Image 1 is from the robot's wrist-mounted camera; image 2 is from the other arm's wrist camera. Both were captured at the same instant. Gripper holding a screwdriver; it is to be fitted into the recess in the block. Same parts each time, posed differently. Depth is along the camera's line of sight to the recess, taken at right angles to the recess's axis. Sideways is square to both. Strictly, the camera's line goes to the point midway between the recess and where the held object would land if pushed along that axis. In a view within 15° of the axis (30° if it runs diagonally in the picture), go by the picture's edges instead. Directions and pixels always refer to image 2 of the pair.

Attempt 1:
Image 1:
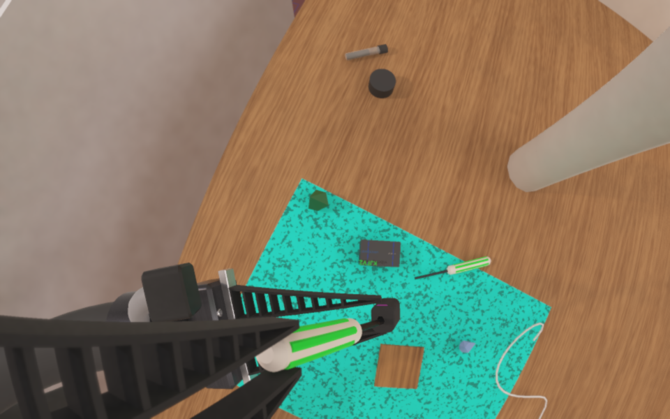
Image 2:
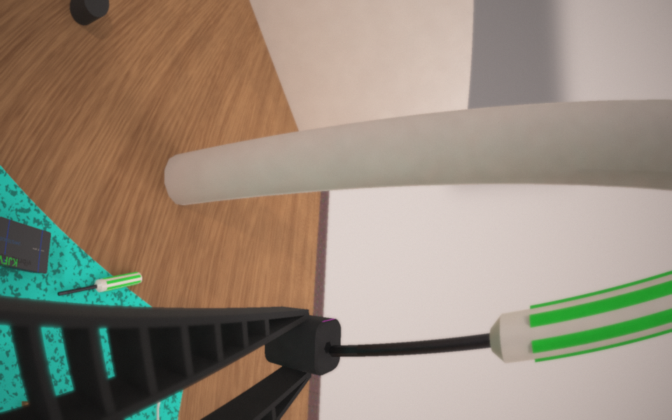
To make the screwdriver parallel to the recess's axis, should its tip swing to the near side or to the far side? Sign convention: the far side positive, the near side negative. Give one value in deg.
-7
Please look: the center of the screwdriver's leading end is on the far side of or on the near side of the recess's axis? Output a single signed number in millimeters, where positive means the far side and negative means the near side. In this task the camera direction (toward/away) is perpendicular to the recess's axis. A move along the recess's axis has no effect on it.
+1.3
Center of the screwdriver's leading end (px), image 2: (331, 351)
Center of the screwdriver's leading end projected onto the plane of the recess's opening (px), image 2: (329, 350)
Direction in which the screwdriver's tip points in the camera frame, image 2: [-0.80, 0.24, 0.54]
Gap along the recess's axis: 0.8 mm

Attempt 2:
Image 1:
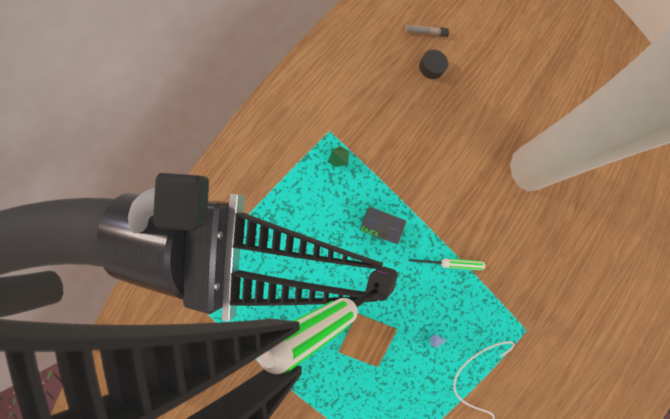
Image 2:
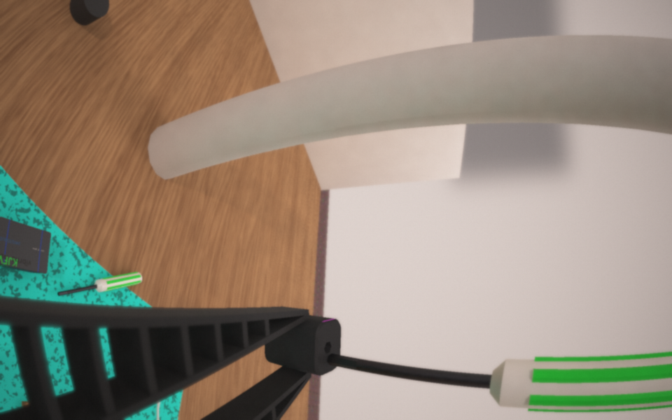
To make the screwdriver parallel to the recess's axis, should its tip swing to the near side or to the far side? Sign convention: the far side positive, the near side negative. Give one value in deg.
-2
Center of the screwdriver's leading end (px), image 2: (330, 359)
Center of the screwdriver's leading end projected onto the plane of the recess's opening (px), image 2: (327, 358)
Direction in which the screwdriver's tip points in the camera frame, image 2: [-0.83, 0.06, 0.55]
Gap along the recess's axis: 0.7 mm

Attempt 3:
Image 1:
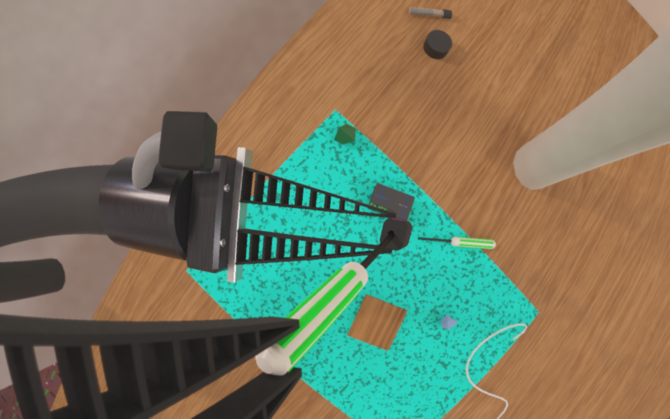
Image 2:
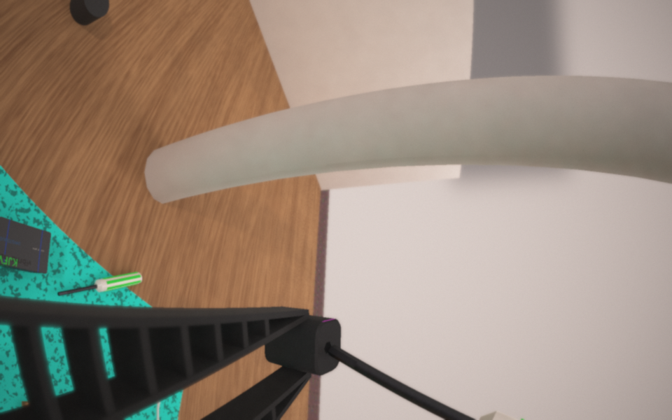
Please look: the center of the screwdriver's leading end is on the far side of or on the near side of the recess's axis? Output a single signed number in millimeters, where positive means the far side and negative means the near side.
+1.1
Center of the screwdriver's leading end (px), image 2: (331, 349)
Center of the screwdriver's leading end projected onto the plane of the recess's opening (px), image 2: (329, 349)
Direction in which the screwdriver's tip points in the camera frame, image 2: [-0.77, -0.27, 0.58]
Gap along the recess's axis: 0.6 mm

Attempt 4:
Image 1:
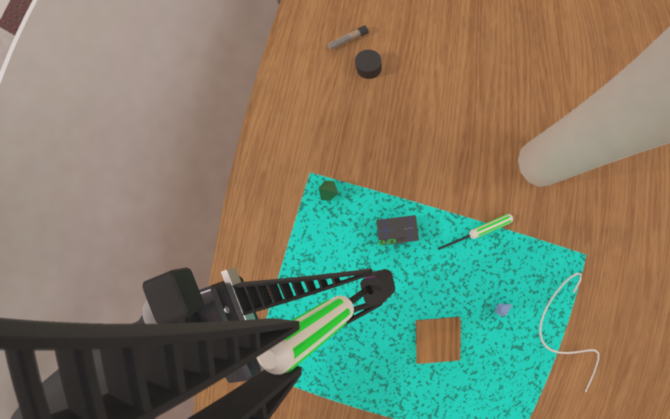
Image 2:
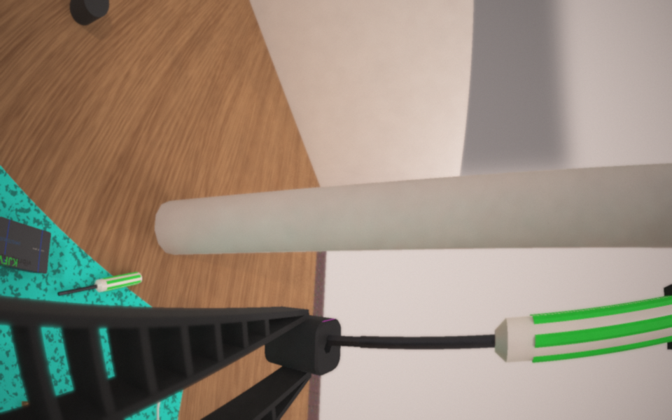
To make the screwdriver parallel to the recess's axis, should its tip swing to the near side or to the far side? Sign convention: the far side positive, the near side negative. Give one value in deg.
+7
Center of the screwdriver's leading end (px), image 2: (329, 340)
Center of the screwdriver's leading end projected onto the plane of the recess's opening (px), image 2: (327, 340)
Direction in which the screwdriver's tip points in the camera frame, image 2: [-0.92, 0.09, 0.38]
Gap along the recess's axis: 0.4 mm

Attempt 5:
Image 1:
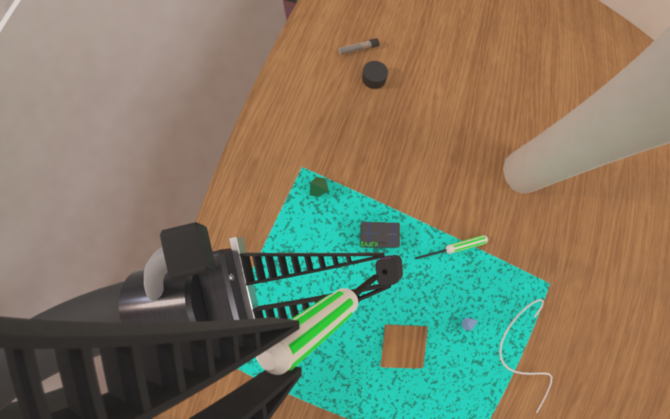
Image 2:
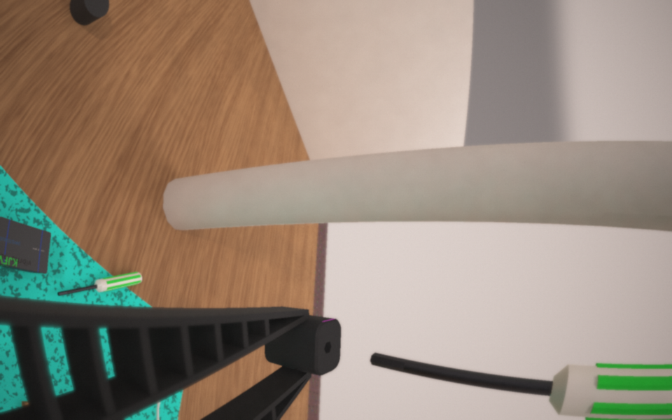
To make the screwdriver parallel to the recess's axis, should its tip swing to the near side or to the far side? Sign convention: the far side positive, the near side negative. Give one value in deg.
-2
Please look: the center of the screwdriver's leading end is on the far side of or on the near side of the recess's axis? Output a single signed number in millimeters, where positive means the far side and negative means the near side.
-1.8
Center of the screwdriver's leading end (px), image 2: (372, 358)
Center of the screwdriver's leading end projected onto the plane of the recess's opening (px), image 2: (324, 349)
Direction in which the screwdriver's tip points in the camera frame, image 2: [-0.82, -0.01, 0.57]
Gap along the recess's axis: 15.7 mm

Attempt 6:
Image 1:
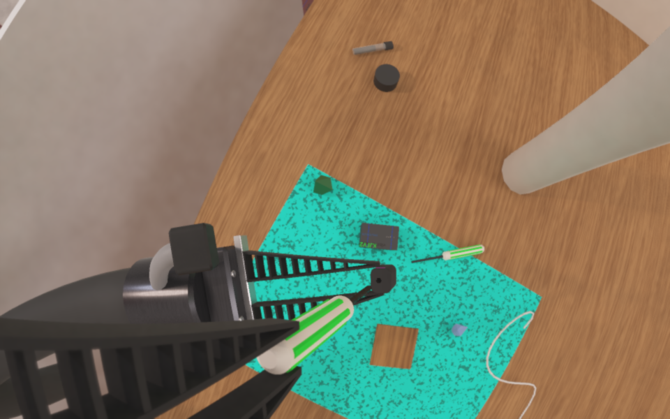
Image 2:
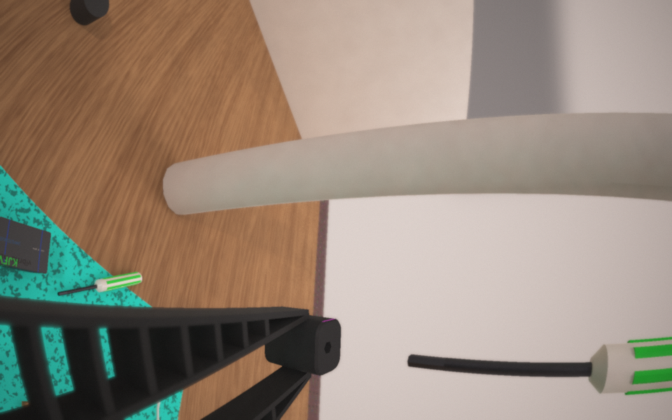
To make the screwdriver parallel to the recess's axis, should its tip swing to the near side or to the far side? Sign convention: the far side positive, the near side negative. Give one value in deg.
0
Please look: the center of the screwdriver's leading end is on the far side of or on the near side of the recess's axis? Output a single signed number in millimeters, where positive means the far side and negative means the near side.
0.0
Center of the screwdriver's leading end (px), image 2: (409, 360)
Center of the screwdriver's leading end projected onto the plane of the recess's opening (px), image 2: (327, 347)
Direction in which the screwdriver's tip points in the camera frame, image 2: [-0.85, 0.05, 0.52]
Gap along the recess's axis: 25.5 mm
